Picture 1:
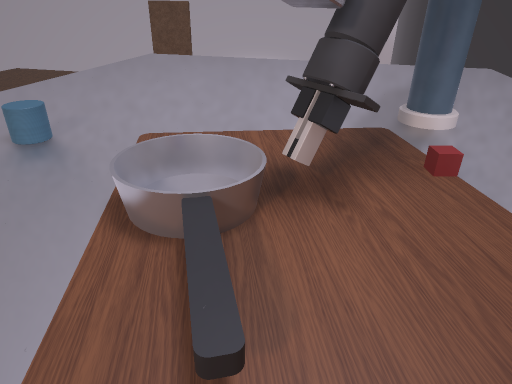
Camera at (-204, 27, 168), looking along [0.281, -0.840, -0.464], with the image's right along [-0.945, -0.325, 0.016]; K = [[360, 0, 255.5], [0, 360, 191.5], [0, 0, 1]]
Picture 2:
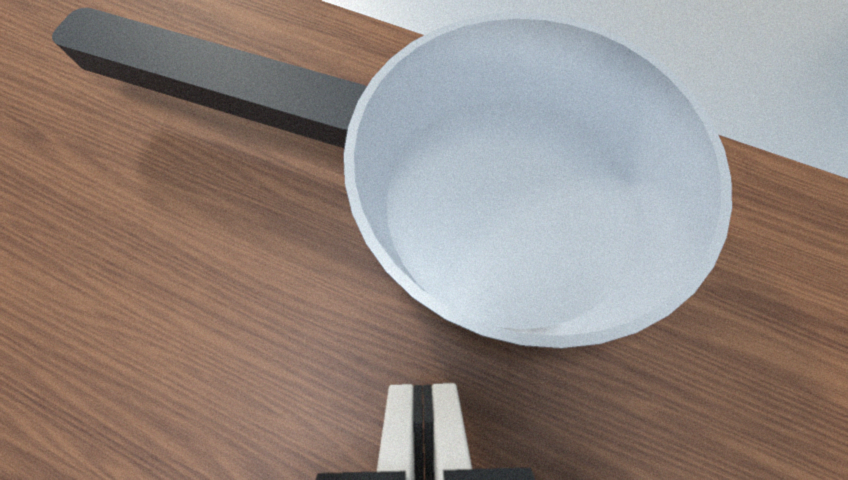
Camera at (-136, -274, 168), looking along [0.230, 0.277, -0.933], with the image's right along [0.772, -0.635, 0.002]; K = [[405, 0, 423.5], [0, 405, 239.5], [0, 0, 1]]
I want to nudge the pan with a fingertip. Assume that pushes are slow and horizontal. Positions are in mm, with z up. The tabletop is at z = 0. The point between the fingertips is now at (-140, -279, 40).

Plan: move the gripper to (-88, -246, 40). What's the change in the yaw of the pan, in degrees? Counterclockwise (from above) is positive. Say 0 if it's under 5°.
0

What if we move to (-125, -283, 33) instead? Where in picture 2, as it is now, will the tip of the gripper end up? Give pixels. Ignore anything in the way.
(470, 395)
